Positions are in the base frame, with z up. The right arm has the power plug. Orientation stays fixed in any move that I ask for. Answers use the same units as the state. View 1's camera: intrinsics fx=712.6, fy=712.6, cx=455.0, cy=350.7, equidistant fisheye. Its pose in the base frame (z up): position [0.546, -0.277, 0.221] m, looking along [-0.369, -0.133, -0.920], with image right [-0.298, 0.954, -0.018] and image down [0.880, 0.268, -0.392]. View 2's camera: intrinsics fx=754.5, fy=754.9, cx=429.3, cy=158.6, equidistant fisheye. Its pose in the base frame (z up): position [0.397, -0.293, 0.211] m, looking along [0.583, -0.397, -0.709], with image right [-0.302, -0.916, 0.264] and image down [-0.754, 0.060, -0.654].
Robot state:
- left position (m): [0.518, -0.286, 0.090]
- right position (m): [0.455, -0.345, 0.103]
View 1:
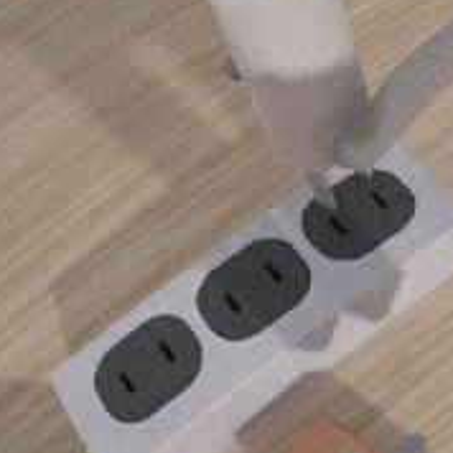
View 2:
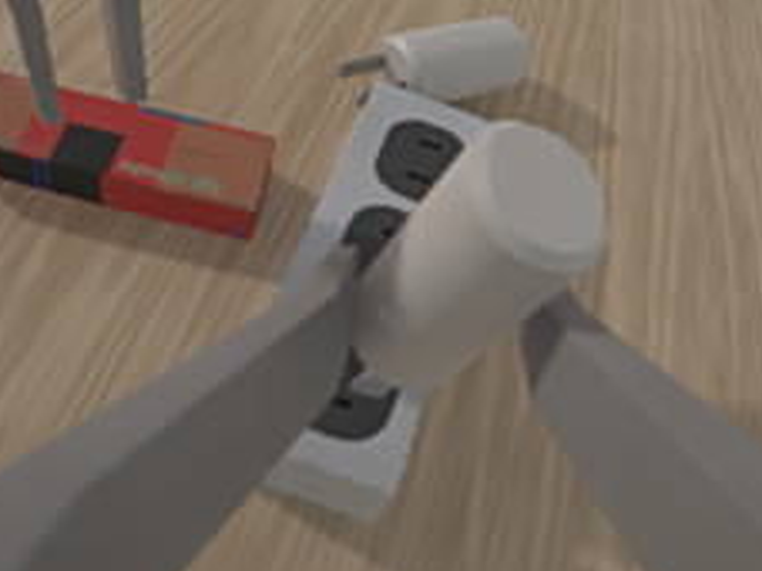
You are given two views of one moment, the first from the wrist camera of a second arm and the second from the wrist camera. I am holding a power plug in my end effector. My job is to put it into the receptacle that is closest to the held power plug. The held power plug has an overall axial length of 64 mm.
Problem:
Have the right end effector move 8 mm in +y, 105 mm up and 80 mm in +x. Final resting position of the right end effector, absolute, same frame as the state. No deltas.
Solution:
[0.535, -0.337, 0.208]
